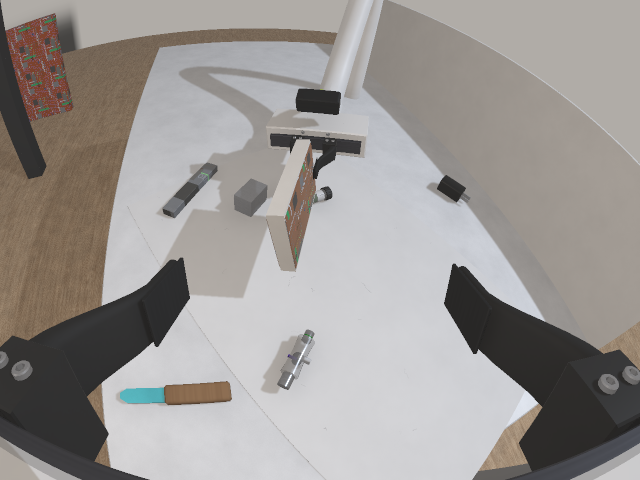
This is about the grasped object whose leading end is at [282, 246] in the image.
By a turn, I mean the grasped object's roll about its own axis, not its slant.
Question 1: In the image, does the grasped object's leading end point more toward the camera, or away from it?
toward

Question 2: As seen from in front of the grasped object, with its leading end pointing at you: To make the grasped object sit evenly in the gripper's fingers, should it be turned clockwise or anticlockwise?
clockwise

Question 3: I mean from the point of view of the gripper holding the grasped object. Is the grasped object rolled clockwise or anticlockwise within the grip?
clockwise

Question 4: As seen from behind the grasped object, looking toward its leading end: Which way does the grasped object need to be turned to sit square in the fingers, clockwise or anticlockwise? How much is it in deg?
anticlockwise, 6°
